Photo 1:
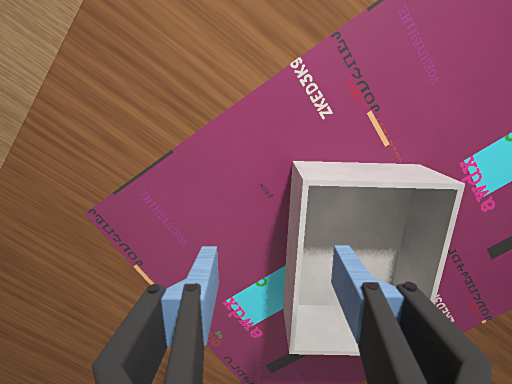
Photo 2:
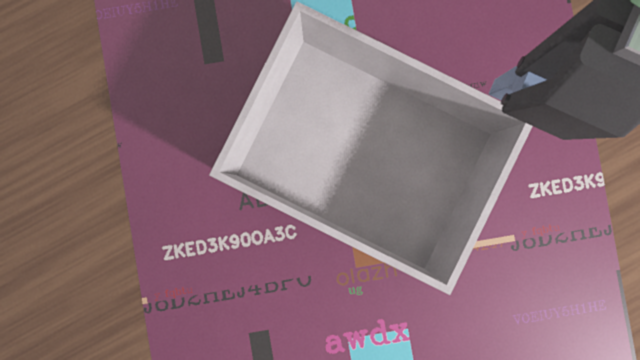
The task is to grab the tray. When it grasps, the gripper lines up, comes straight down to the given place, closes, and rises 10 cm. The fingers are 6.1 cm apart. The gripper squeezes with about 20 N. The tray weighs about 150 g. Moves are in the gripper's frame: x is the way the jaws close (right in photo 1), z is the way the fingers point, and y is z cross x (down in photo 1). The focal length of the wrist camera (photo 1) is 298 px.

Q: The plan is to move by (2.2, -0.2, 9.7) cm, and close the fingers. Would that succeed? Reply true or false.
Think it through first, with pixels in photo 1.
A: Open fingertips: (257, 199) and (329, 199)
Their height above the table: 1.7 cm
Way in: clear.
The fingers overlap it by 4.3 cm from their tips.
Width at the pads: 0.4 cm
Once gripped, the pads press on it head-on.
Weight: about 150 g
Center of mass: (352, 252), 7.0 cm horizontally from the middle of where it's gripped
The pads can hold that.
Answer: true
